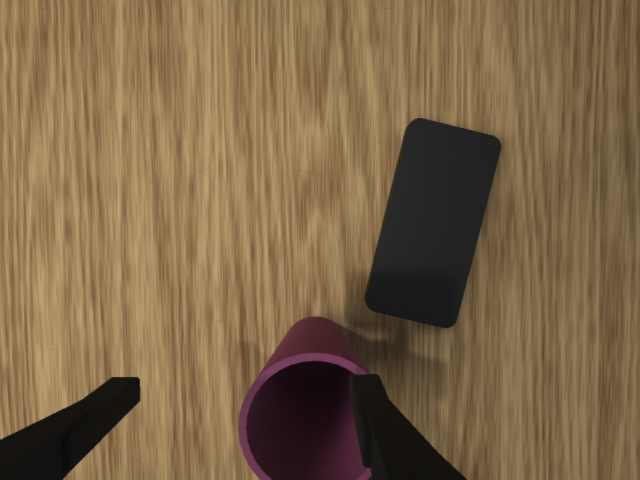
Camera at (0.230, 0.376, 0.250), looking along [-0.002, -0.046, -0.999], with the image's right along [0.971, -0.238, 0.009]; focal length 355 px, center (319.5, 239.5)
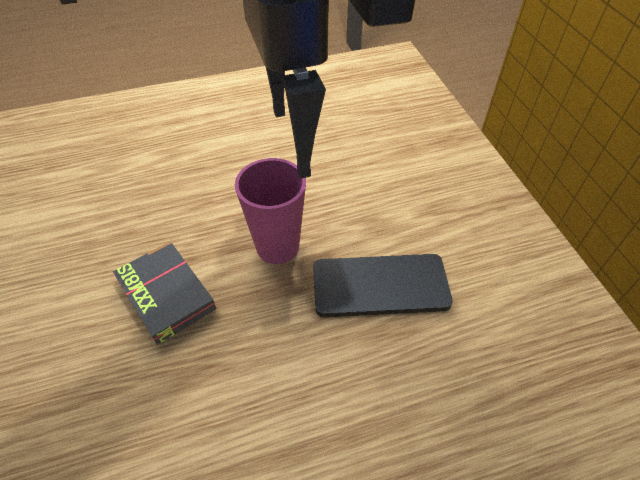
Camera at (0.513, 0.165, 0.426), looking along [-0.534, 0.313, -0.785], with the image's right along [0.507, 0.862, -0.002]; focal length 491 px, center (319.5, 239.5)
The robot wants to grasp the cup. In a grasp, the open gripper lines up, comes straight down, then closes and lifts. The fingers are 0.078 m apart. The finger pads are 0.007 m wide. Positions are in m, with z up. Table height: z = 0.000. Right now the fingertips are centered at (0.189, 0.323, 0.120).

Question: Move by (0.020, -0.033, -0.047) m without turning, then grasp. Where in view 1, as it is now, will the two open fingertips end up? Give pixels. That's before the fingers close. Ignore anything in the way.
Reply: (240, 398) and (393, 397)

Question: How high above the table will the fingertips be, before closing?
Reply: 0.073 m

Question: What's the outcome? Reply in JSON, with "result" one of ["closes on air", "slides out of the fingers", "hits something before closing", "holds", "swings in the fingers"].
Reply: {"result": "holds"}
